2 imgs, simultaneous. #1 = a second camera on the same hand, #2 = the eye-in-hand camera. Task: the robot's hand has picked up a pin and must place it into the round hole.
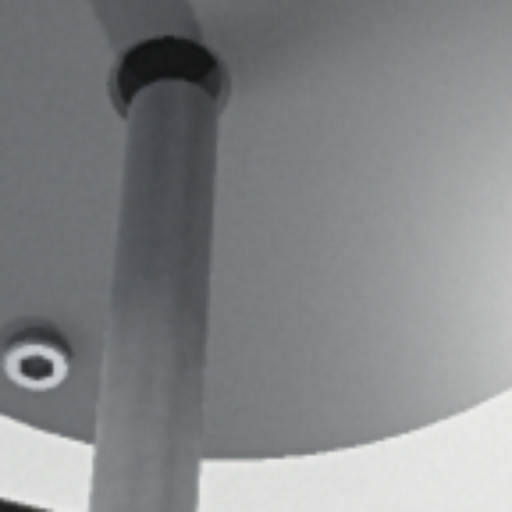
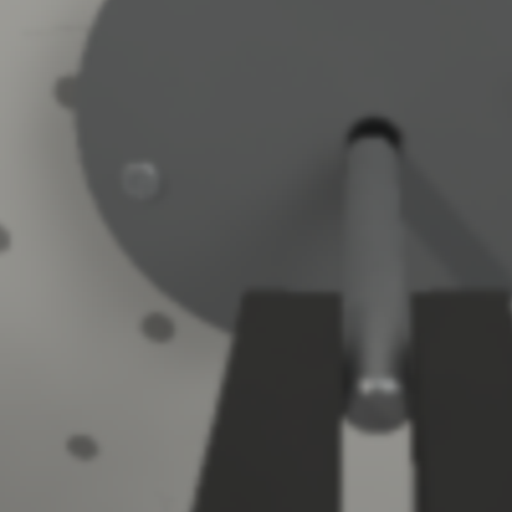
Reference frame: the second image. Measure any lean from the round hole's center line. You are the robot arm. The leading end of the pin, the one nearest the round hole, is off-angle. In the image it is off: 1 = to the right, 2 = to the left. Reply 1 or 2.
2

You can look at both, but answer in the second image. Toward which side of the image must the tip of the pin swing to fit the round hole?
Right
